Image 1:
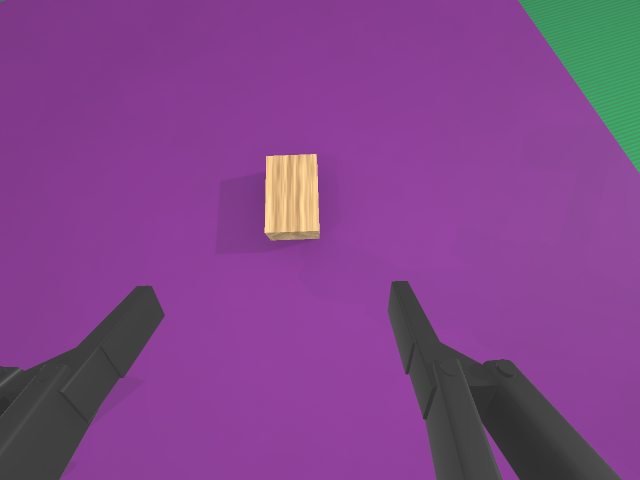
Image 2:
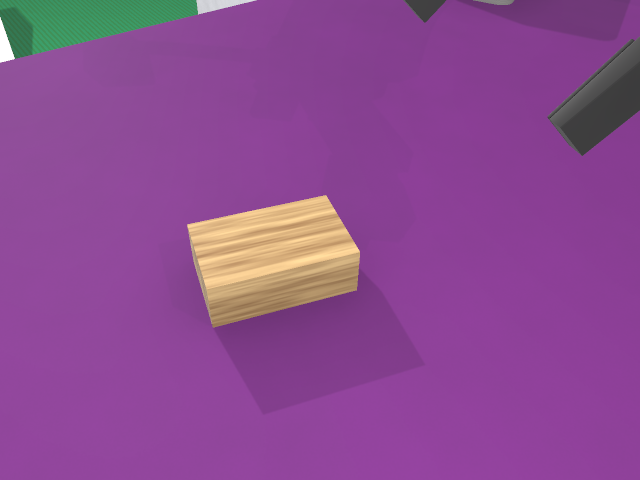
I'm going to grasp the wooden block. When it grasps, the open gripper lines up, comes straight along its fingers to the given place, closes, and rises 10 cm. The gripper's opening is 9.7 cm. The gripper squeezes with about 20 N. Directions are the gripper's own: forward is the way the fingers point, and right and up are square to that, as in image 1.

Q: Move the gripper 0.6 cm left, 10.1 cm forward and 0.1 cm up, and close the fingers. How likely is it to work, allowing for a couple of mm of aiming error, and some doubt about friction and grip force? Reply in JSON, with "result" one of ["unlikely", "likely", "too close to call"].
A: {"result": "likely"}

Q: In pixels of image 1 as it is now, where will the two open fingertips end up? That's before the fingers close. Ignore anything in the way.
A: (220, 204) and (351, 201)

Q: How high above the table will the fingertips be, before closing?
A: 1.3 cm
